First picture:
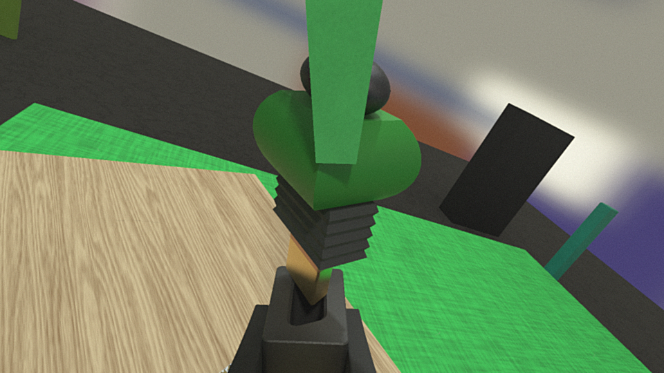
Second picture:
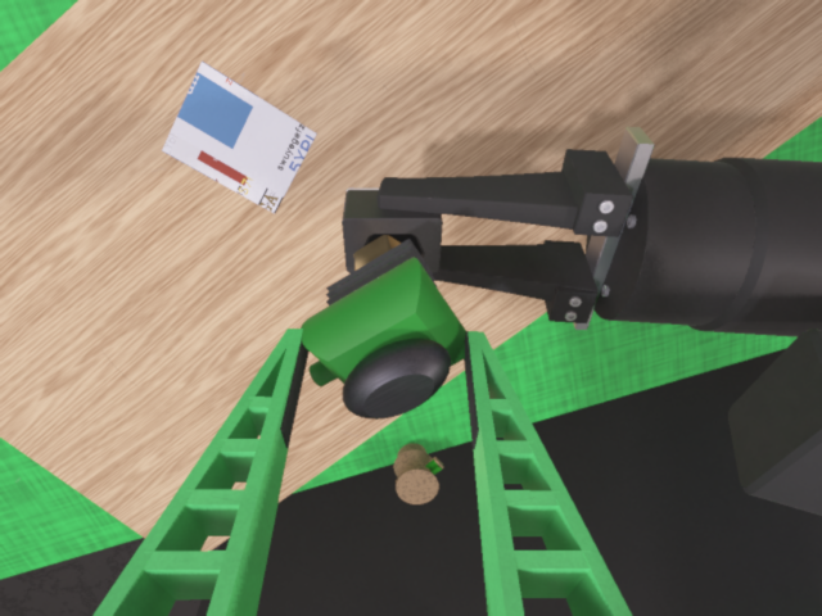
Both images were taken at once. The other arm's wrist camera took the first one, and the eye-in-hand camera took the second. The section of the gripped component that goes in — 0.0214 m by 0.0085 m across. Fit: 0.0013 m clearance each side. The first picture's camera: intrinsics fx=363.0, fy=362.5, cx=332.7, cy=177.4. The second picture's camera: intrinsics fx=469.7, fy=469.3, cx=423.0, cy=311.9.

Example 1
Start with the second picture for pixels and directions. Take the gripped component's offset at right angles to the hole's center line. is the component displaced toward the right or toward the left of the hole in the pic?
toward the left
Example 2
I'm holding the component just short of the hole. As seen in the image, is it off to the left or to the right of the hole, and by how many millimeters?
To the left, 7.1 mm
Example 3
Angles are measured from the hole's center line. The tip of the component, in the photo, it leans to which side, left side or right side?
left
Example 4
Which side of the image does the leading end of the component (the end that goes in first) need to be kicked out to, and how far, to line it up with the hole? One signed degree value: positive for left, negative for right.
-6°
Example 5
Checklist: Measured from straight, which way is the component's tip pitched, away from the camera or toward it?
The tip is pitched 5° away from the camera.
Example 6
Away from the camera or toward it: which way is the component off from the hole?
away
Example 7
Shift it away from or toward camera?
Toward
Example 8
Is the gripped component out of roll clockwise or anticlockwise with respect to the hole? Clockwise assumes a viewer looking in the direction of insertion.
Anticlockwise
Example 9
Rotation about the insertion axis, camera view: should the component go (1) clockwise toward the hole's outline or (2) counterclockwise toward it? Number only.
1
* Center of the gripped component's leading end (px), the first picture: (307, 283)
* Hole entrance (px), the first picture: (308, 299)
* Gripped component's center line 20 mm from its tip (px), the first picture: (315, 238)
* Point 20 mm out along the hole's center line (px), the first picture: (311, 249)
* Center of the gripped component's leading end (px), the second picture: (375, 250)
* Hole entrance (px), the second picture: (392, 247)
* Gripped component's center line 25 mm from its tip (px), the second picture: (380, 284)
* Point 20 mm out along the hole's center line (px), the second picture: (393, 277)
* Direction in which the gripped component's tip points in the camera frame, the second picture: [-0.16, -0.59, 0.79]
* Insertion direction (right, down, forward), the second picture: [-0.06, -0.66, 0.75]
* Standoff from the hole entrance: 1.4 mm
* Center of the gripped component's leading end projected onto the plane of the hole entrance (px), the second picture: (375, 248)
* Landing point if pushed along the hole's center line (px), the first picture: (307, 286)
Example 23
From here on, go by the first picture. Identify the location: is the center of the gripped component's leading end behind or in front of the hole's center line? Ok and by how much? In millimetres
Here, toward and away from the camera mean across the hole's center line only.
7.1 mm behind
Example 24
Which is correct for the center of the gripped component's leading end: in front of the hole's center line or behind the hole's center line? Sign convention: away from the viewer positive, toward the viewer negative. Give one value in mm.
7.1
